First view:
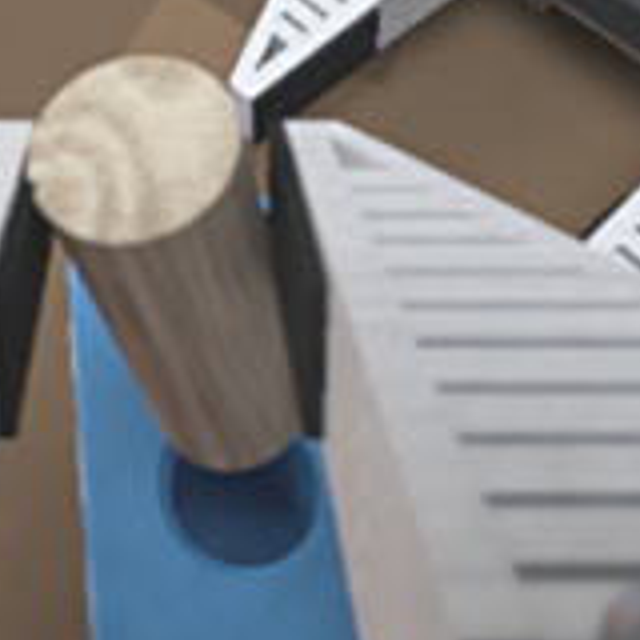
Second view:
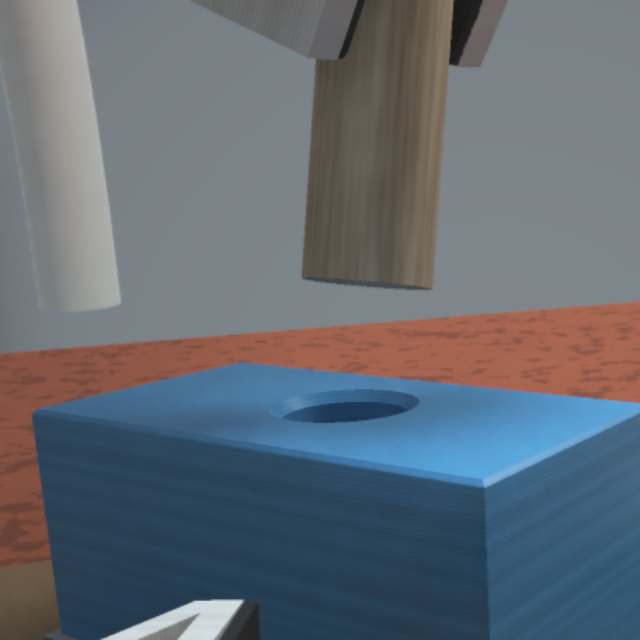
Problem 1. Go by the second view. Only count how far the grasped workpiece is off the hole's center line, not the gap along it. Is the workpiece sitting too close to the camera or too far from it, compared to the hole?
Too close
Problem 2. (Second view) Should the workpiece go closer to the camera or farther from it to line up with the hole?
Farther
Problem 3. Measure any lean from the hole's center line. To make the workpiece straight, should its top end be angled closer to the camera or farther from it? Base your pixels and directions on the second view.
It should be angled closer to the camera.
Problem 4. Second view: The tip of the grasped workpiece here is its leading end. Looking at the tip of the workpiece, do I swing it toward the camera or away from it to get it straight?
Away
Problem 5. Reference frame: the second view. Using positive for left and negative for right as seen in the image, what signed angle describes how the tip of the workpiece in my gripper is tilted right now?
7°
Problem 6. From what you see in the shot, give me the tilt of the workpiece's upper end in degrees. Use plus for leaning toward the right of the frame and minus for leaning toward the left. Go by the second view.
7°
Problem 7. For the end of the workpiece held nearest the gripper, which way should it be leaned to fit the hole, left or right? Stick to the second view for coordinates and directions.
left
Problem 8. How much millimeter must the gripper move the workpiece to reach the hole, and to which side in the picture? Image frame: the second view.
4 mm to the left
